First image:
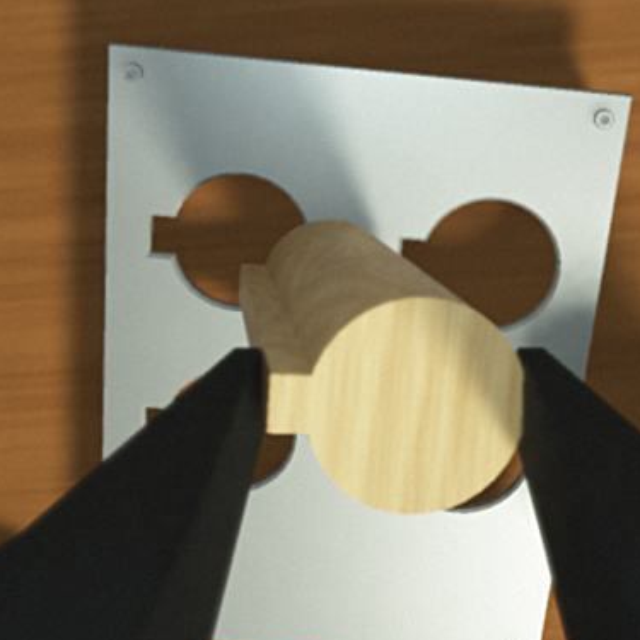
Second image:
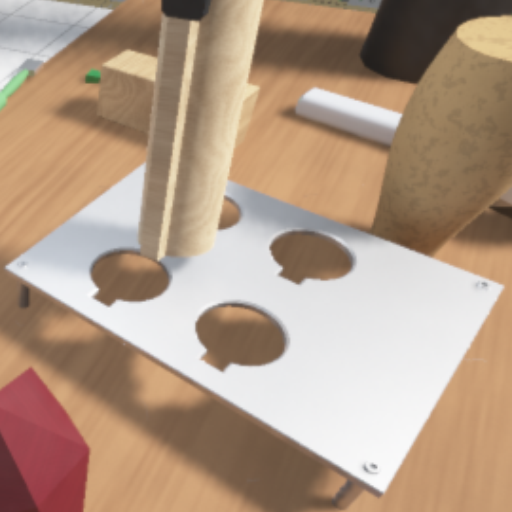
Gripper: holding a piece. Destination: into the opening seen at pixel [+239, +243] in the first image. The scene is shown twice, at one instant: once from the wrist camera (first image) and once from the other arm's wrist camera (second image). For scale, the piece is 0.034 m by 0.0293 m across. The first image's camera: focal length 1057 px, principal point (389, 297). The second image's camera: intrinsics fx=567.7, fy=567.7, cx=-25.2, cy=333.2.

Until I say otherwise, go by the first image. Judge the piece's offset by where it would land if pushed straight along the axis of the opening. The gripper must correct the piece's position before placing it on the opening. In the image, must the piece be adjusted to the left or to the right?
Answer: To the left
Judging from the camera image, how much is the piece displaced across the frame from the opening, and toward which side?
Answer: 21.6 mm toward the right
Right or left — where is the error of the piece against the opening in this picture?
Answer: Right
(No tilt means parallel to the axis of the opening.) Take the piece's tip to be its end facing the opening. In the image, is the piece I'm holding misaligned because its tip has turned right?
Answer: No
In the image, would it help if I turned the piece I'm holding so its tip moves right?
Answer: Yes
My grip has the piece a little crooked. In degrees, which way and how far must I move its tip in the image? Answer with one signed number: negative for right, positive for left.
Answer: -7°
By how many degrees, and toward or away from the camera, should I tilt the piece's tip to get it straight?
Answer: 11 degrees, toward the camera.
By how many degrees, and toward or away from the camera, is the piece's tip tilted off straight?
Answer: 11 degrees, away from the camera.
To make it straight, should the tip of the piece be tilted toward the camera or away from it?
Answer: The tip should be tilted 11° toward the camera.
